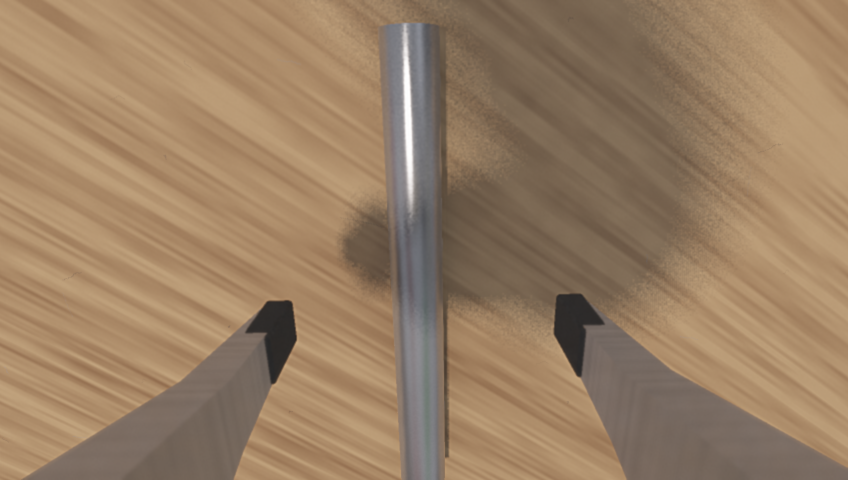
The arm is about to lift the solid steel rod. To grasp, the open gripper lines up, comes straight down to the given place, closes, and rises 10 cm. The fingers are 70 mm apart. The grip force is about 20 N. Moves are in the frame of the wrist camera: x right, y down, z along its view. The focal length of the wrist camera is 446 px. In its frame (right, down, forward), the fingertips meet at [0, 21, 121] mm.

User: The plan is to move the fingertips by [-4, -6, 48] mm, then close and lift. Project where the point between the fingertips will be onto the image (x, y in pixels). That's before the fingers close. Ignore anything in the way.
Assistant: [413, 280]

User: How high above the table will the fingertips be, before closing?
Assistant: 8 mm

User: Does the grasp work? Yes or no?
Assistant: Yes

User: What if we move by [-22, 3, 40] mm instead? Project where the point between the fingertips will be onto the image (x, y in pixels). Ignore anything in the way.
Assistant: [364, 307]

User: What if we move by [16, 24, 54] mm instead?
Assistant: [465, 354]

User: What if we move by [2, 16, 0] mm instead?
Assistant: [433, 377]

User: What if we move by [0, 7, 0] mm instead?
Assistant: [426, 344]
